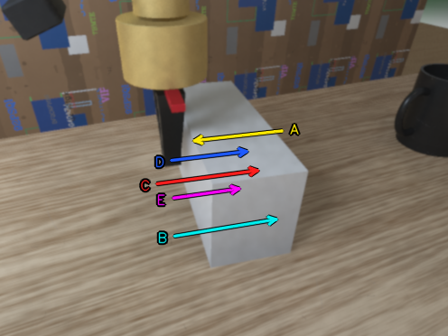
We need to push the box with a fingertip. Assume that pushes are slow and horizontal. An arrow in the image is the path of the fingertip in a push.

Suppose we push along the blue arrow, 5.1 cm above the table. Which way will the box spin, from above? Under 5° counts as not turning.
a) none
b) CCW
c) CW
a

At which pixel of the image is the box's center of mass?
(222, 158)

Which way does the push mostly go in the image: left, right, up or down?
right

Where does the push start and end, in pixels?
From (171, 160) to (246, 151)
